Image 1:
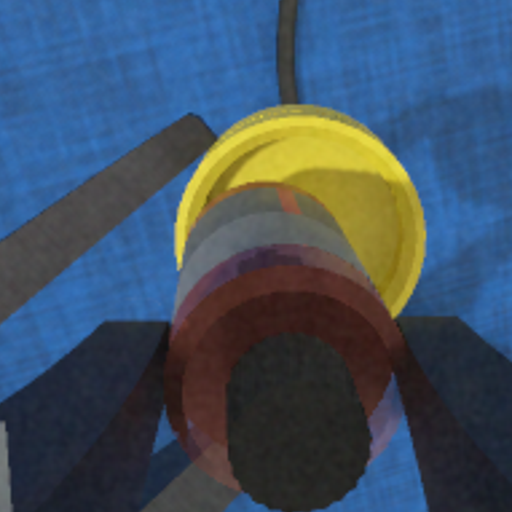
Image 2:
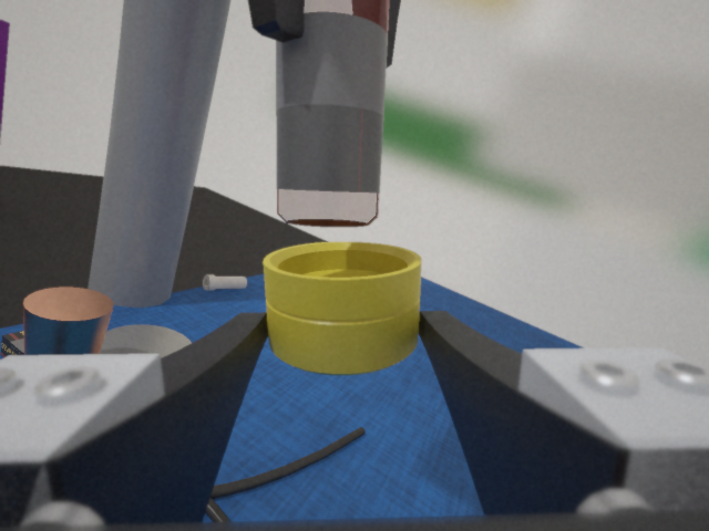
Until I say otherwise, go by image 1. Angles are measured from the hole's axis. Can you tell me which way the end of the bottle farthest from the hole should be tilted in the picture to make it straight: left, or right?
Left

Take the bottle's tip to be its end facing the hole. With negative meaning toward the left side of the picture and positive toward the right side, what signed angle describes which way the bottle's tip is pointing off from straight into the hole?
-4°

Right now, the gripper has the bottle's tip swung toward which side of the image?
Left

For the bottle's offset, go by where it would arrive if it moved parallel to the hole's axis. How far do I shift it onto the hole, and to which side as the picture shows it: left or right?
5.9 mm to the right
